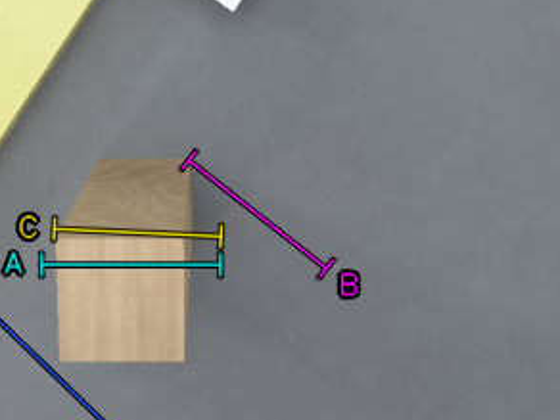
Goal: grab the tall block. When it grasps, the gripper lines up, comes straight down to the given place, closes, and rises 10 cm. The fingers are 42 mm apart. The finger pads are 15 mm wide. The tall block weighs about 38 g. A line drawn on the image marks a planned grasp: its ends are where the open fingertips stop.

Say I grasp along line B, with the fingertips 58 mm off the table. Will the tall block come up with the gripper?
No
